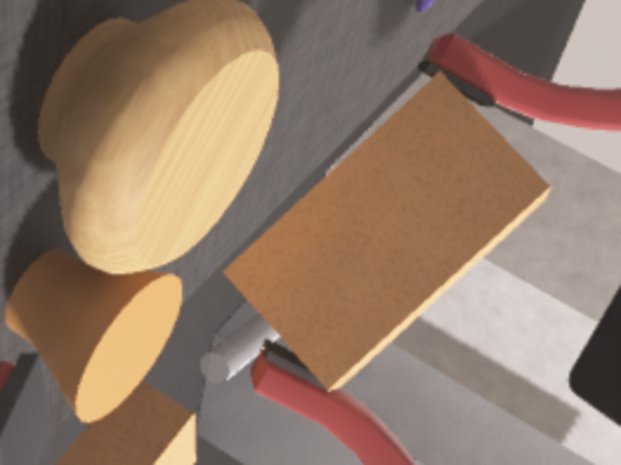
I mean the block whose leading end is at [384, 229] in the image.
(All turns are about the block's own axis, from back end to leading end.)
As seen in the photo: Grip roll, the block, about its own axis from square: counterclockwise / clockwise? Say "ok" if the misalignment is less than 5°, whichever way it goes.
clockwise
